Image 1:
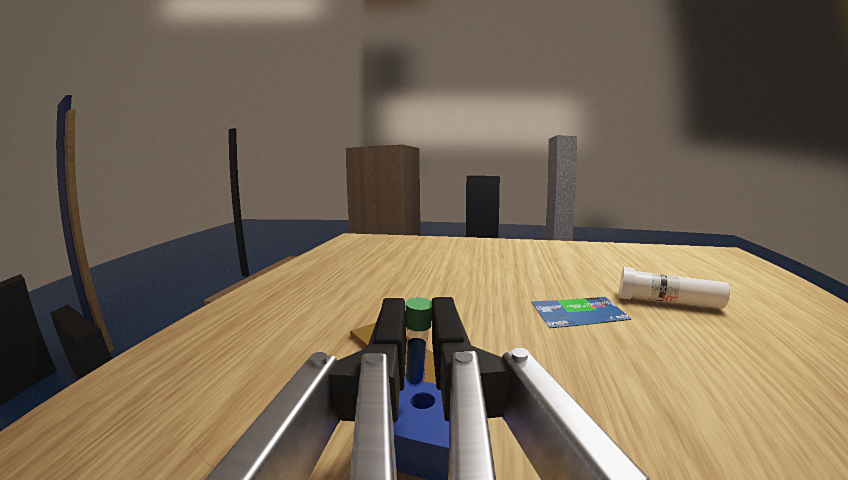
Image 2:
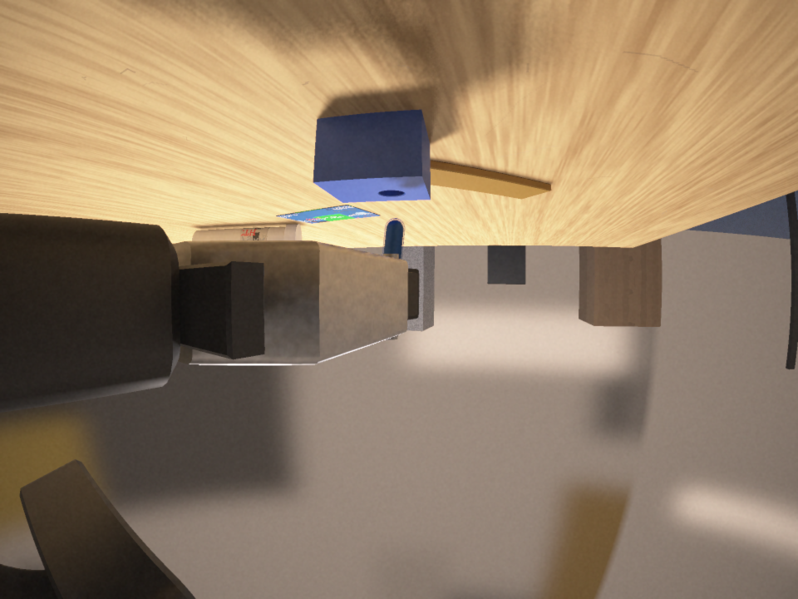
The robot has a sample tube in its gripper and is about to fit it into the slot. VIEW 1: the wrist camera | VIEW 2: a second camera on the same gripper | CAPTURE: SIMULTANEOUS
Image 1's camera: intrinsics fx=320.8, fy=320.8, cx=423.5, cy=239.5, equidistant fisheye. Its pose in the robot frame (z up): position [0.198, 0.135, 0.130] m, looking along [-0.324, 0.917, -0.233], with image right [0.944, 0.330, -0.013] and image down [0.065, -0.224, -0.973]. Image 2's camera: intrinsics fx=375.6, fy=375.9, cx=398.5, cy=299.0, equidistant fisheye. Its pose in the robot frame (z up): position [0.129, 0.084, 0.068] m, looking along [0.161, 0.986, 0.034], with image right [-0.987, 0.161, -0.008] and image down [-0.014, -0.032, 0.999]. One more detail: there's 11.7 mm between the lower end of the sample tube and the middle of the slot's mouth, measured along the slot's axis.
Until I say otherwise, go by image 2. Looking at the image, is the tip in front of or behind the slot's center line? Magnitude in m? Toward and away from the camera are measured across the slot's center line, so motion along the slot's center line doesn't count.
0.0035 m in front

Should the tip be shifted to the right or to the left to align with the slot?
Left

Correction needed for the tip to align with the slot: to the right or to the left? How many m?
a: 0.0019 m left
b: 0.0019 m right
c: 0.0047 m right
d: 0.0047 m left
a

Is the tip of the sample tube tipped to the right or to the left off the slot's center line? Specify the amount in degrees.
5 deg right

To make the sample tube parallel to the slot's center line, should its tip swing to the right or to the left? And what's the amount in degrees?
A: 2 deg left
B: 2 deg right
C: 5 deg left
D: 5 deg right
C
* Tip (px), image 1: (414, 384)
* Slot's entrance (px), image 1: (422, 400)
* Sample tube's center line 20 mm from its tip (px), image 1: (416, 347)
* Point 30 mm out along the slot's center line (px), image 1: (421, 347)
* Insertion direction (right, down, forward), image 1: [0.01, 0.97, 0.23]
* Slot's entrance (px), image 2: (391, 193)
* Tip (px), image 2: (395, 218)
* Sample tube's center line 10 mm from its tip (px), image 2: (393, 241)
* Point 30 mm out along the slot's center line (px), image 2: (391, 262)
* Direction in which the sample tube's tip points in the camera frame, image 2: [0.09, -1.00, -0.03]
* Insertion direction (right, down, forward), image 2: [0.01, -1.00, -0.03]
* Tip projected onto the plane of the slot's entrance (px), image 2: (396, 191)
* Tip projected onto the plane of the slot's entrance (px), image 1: (414, 403)
